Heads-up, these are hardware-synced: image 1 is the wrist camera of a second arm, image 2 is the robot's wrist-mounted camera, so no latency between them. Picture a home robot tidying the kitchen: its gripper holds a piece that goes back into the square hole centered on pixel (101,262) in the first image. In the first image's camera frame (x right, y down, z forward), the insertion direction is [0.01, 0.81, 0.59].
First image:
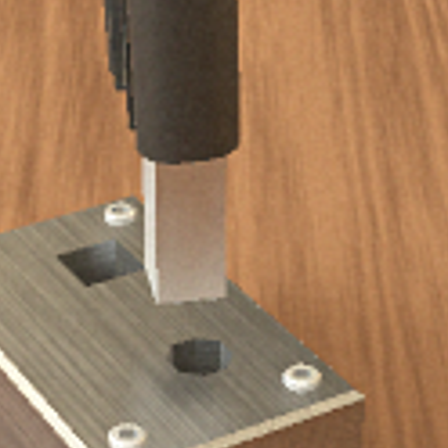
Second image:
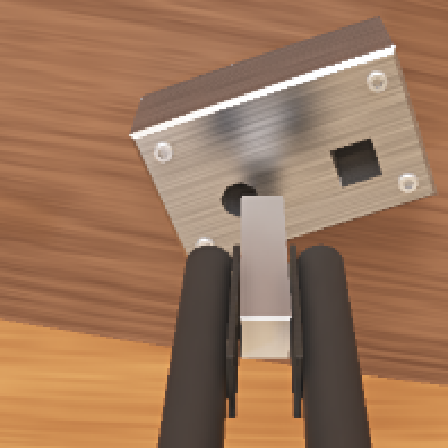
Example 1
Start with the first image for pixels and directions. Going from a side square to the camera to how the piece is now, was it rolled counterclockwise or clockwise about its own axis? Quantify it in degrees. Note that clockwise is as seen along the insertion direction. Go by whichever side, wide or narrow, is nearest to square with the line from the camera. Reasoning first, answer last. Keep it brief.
Across its leading end, its midline runs from (150, 287) to (218, 280)
Square to the camera, that would run from (150, 284) to (218, 284)
So it's rolled about 11° counterclockwise
=> Counterclockwise, 11 deg
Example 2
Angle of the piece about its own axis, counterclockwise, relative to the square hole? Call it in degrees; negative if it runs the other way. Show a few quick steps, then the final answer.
Across its leading end, its midline runs from (150, 287) to (218, 280)
Matched to the square hole, that would run from (154, 293) to (213, 275)
So it's rolled about 19° clockwise
=> -19
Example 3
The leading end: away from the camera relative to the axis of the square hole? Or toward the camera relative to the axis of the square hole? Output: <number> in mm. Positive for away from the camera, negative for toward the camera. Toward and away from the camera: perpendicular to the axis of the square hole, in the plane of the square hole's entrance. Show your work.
The first image: leading end at (184, 284), square hole at (101, 262)
The second image: leading end at (262, 213), square hole at (356, 163)
Let g be the gap along the axis, d the offset away from the first image's camera, and s the offset to the right in the first image
s ≈ 10.5 mm
In the first image it looks -3.0 mm out along the axis: 0.85 g + 0.52 d - 0.01 s = -3.0
In the second image it looks -20.8 mm across the axis (right is positive): 0.91 d - 0.42 s = -20.8
Solving: g = 7.6 mm, d = -18.0 mm
=> -18.0
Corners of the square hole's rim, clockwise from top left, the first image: (55, 256), (114, 238), (147, 268), (86, 287)
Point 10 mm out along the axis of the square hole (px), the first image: (98, 196)
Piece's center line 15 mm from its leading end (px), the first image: (184, 175)
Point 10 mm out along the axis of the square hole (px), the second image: (361, 184)
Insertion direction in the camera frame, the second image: [-0.01, -0.51, 0.86]
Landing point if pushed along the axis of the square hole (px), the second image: (261, 195)
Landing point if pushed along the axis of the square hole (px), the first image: (184, 336)
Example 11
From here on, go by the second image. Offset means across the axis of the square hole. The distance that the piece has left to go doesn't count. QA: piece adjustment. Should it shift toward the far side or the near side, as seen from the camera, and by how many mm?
Near side, 4.7 mm
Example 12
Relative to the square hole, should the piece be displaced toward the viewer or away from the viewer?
Toward the viewer
